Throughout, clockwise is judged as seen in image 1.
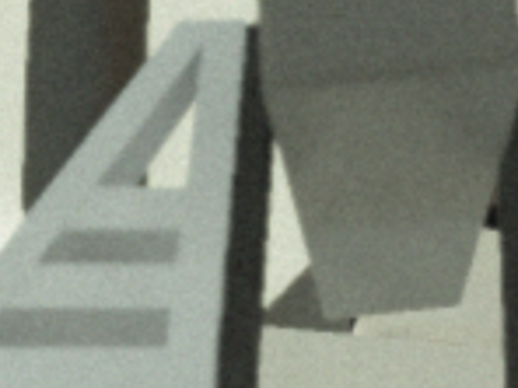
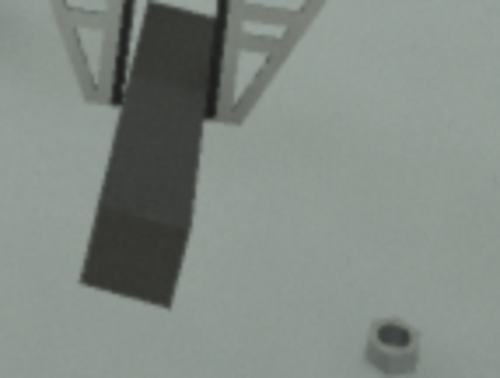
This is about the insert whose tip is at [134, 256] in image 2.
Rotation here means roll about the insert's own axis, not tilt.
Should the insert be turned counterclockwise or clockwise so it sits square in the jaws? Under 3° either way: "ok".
clockwise
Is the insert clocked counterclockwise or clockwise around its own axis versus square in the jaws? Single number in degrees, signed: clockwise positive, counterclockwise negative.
-6
